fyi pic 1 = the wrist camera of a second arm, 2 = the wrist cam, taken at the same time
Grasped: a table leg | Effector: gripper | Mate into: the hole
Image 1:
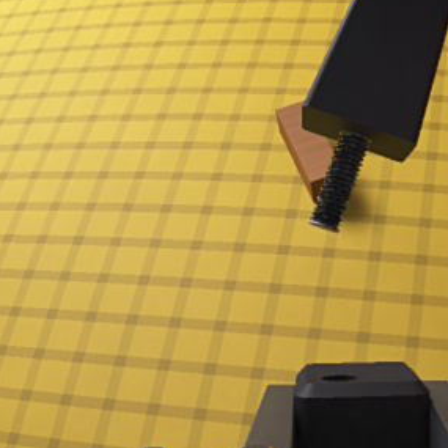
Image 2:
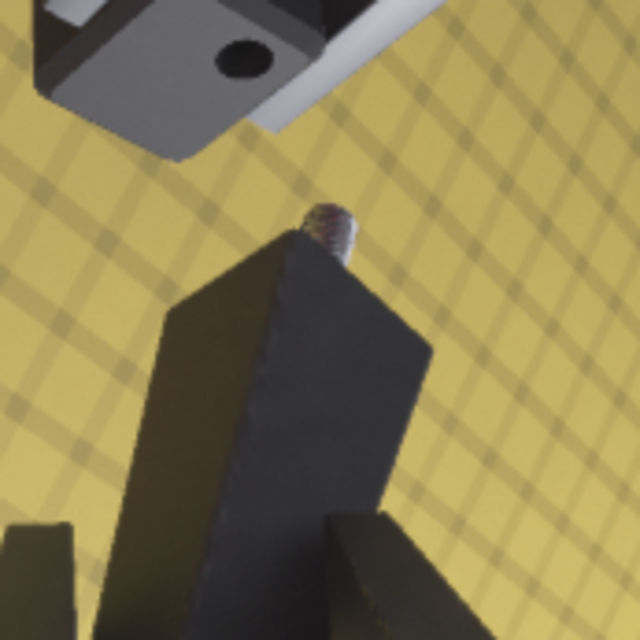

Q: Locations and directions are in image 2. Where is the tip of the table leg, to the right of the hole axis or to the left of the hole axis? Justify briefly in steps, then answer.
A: Leading end at (330,222), hole at (244,60)
Gap along the axis ≈ 28.4 mm
Pushed straight in, it lands at (305,35)
Its miss has a component of 63.0 px right
Scale that way ≈ 8.51 px/mm
Offset = 63.0 / 8.51 = 7.4 mm
Final answer: right
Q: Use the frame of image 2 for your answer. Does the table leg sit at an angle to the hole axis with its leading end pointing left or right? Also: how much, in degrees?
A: right, 16 deg
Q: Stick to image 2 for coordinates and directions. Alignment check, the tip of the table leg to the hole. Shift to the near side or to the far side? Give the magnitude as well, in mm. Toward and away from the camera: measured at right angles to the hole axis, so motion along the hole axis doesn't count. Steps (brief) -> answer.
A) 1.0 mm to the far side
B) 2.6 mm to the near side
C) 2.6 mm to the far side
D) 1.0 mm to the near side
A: Image 2: leading end at (330,222), hole at (244,60)
Image 1: leading end at (323,228), hole at (339,378)
Let g be the gap along the axis, d the offset away from image 2's camera, and s the offset to the right in image 2
s ≈ 7.4 mm
In image 2 it looks 18.3 mm out along the axis: 0.72 g + 0.69 d - 0.02 s = 18.3
In image 1 it looks 26.6 mm out along the axis: 0.99 g + 0.11 d - 0.13 s = 26.6
Solving: g = 28.1 mm, d = -2.6 mm
Final answer: C
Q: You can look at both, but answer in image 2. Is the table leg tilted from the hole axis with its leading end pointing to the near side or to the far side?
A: far side
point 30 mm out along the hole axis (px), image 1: (337,220)
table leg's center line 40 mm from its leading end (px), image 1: (395,27)
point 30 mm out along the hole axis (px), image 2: (265,259)
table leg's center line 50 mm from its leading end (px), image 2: (226,578)
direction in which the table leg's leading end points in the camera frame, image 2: [0.24, -0.74, 0.63]
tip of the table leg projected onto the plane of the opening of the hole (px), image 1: (326,385)
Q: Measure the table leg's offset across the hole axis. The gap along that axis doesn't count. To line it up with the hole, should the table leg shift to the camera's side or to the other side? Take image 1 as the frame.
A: the other side
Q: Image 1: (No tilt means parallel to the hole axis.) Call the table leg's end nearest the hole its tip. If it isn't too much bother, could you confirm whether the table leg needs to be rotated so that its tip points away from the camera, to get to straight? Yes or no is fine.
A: Yes
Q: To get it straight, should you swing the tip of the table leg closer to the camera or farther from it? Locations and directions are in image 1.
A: farther
